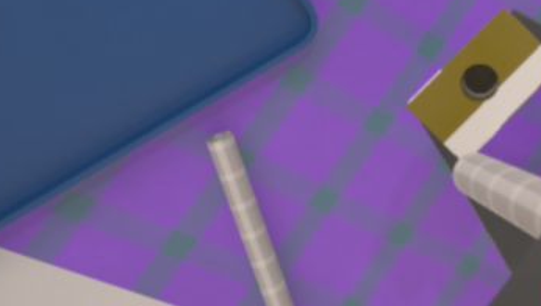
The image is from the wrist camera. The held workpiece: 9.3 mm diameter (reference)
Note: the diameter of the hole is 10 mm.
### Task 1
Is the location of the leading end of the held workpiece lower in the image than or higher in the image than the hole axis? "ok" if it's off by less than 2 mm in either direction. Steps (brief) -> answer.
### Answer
Tip at (473, 173), hole at (479, 82)
Gap along the axis ≈ 24.9 mm
Pushed straight in, it lands at (475, 156)
Its miss has a component of 73.6 px toward the bottom of the picture
Scale that way ≈ 3.87 px/mm
Offset = 73.6 / 3.87 = 19.0 mm
=> Lower
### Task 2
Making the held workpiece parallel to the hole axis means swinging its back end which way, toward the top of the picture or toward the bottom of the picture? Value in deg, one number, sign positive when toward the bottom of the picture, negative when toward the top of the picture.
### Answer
2
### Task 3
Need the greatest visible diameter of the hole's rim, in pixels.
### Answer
39 px
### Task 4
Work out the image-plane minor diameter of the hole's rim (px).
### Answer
38 px
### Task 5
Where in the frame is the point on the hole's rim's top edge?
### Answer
(479, 63)
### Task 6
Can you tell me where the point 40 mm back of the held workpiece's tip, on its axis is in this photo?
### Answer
(532, 203)
